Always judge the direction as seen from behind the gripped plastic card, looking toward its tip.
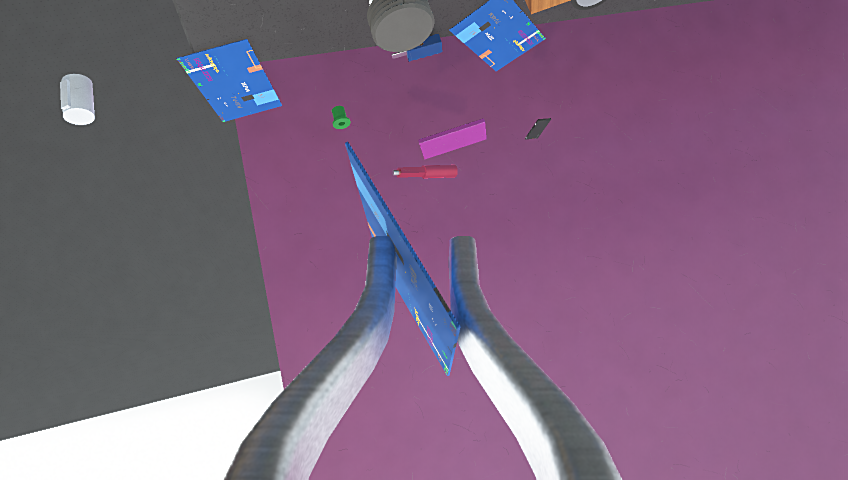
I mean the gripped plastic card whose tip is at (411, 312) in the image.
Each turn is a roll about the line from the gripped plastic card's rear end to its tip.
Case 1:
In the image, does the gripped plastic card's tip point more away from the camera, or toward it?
Away
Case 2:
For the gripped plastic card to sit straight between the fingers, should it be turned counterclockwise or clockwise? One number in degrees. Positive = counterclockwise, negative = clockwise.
-30
